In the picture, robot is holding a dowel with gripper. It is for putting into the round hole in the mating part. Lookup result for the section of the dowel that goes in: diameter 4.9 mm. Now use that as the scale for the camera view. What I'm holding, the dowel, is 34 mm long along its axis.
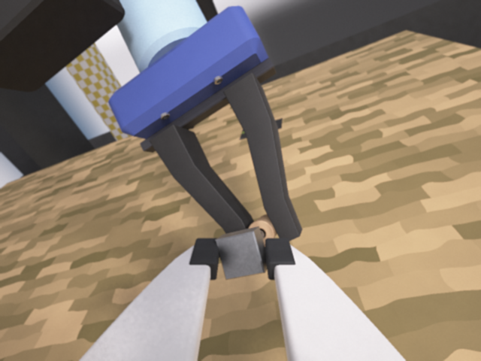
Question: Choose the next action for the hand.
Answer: Shift the dowel 0.0006 m to the left and 0.0007 m toward the bottom of the picture. Then slide it straight in.
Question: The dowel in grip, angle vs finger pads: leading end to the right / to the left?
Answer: right
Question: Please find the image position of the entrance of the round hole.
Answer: (260, 234)
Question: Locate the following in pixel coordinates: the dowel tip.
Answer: (259, 234)
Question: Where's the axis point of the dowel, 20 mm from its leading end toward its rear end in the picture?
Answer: (249, 245)
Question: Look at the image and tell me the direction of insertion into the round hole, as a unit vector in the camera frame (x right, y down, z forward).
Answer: [0.27, -0.05, 0.96]
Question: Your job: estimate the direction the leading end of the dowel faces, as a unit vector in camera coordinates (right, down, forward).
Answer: [0.27, -0.05, 0.96]
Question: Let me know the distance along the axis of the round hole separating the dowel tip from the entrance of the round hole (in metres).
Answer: 0.0047 m
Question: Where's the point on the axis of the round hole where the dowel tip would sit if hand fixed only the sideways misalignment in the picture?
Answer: (258, 236)
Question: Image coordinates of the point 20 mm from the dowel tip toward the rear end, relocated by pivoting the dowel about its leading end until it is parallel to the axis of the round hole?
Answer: (249, 245)
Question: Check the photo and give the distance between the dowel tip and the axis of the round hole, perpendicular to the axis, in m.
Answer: 0.0009 m
